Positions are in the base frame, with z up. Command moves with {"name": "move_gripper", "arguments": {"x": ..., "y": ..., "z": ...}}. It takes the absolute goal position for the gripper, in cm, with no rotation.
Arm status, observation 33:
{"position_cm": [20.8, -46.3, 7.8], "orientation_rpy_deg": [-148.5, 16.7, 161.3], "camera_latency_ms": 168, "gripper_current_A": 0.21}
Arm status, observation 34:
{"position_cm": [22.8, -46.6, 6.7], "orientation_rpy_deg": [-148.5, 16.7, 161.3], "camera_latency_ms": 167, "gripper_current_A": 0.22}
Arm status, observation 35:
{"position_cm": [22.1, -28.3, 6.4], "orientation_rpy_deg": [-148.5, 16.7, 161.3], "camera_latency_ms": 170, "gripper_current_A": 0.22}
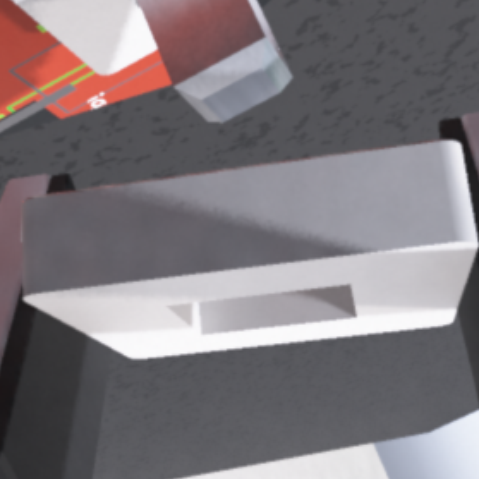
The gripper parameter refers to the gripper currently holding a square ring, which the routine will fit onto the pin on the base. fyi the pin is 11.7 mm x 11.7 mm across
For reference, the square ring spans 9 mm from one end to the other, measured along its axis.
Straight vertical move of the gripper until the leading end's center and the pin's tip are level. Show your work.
Now at [22.1, -28.3, 6.4]
Move by [0.0, 0.0, -1.5]
x: 22.1 + 0.0 = 22.1
y: -28.3 + 0.0 = -28.3
z: 6.4 - 1.5 = 4.9
=> {"name": "move_gripper", "arguments": {"x": 22.1, "y": -28.3, "z": 4.9}}
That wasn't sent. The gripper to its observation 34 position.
{"name": "move_gripper", "arguments": {"x": 22.8, "y": -46.6, "z": 6.7}}
